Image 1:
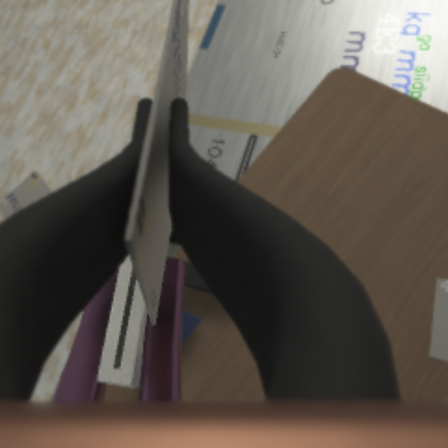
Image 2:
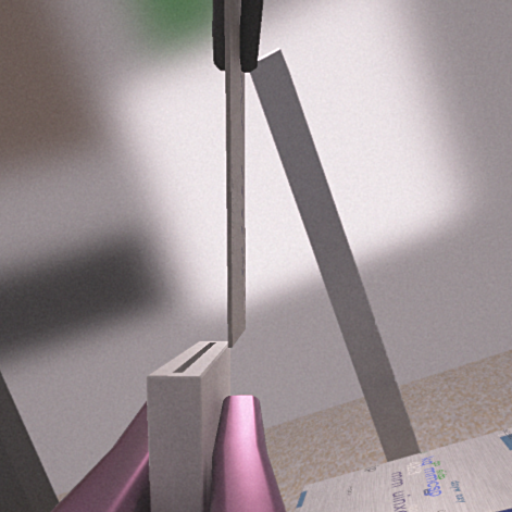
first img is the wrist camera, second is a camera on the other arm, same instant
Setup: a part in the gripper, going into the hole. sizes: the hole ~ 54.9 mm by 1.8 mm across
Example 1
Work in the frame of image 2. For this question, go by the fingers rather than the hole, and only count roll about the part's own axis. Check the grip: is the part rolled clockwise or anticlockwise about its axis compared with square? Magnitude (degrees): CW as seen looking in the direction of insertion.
clockwise, 8°

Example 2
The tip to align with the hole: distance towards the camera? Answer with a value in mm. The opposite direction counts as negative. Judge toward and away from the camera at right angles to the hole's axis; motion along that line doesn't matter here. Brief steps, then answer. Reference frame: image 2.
Image 2: tip at (238, 336), hole at (199, 354)
Image 1: tip at (169, 226), hole at (136, 263)
Let g be the gap along the axis, d the offset away from image 2's camera, and s the offset to the right in image 2
s ≈ 9.0 mm
In image 2 it looks 4.1 mm out along the axis: 0.99 g + 0.11 d = 4.1
In image 1 it looks 6.9 mm out along the axis: 0.22 g + 0.91 d - 0.35 s = 6.9
Solving: g = 3.0 mm, d = 10.3 mm
Final answer: 10.3

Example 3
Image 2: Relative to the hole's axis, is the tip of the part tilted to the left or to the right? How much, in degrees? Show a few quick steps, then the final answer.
Tip at (238, 336)
50 mm back along its center line: (237, 111)
If it were straight, that would be at (238, 111)
The difference has a component of 1.0 px to the left
At about 4.51 px/mm, that's 1.0 / 4.51 = 0.2 mm
Its tail end leans asin(0.2 / 50) = 0° that way
Final answer: 0°
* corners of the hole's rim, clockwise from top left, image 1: (149, 175), (155, 176), (120, 367), (113, 366)
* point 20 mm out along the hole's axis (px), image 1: (131, 245)
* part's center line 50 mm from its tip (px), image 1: (167, 158)
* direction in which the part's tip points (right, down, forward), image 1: [-0.02, 0.49, 0.87]
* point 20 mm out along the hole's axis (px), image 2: (198, 260)
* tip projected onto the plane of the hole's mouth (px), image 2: (238, 349)
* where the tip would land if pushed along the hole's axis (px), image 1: (169, 229)
